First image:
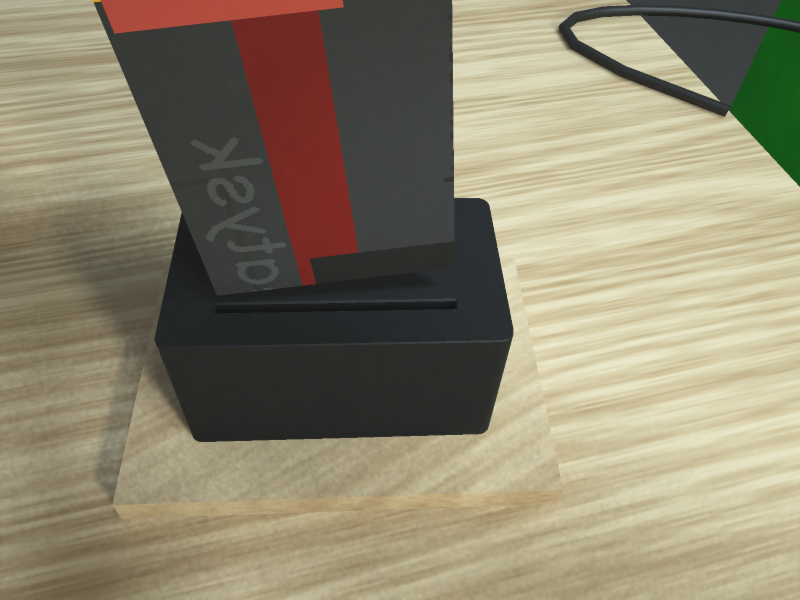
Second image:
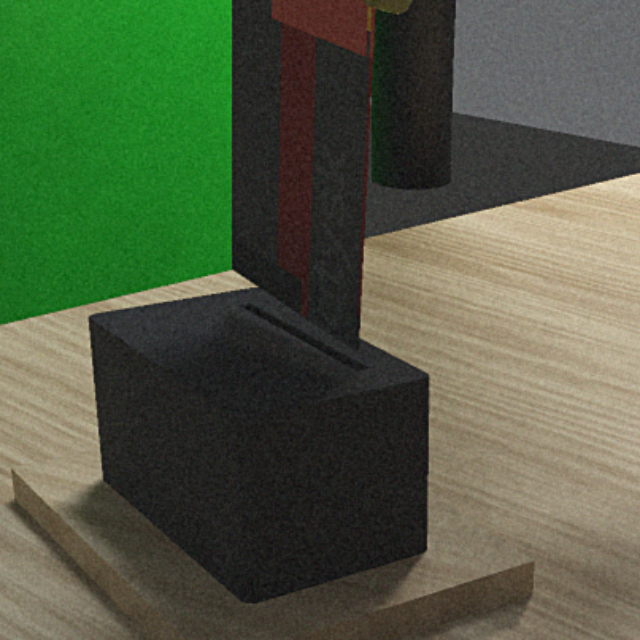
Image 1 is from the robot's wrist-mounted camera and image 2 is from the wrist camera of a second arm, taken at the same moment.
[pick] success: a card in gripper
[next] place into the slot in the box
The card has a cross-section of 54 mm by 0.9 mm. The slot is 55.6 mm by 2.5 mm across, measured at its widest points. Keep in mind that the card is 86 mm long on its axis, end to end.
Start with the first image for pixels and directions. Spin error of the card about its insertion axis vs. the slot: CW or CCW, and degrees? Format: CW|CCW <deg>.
CCW 3
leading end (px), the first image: [336, 280]
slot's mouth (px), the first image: [336, 305]
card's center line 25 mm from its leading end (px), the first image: [318, 198]
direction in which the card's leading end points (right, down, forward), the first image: [0.07, 0.63, 0.77]
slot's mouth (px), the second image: [300, 334]
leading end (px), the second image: [292, 308]
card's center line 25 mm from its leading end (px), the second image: [294, 205]
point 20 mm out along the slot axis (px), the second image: [298, 251]
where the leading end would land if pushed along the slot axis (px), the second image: [292, 336]
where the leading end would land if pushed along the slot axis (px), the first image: [337, 299]

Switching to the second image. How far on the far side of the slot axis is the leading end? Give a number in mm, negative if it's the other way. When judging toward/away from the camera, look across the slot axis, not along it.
-0.8

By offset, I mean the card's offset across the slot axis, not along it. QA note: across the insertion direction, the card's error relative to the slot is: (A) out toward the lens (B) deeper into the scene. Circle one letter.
A
